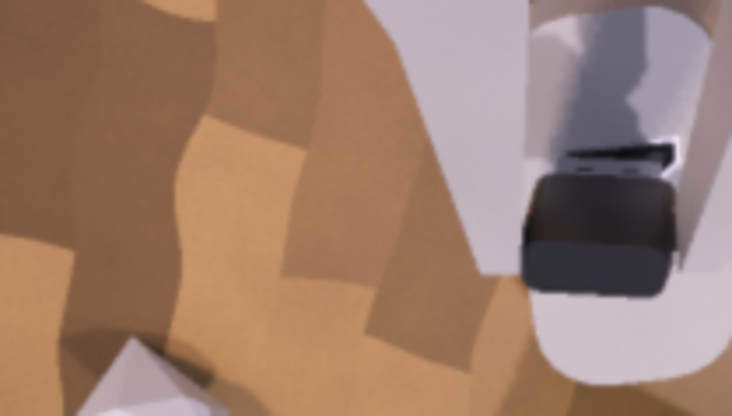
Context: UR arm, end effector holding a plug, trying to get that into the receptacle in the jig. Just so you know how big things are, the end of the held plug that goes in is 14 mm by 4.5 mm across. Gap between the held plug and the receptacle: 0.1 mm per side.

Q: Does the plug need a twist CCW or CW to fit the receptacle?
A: It needs an 8° twist CCW.
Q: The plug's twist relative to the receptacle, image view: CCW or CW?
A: CW
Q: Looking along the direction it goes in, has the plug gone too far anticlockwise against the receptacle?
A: No
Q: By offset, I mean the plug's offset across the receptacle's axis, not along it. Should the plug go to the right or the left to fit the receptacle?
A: It should go to the right.
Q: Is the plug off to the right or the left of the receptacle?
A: It's off to the left.
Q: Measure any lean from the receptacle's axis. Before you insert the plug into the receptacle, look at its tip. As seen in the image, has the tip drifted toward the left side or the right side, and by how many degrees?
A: The right side, 7 degrees
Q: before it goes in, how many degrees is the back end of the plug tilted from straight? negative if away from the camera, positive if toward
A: +4°
